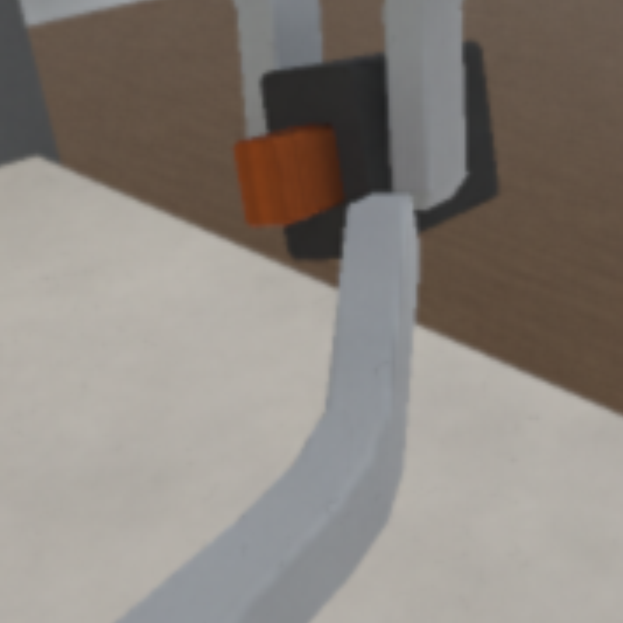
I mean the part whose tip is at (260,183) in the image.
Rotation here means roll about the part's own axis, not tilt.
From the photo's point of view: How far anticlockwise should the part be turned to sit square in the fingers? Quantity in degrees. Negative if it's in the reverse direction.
-6

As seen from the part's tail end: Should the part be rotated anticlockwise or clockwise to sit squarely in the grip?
Anticlockwise
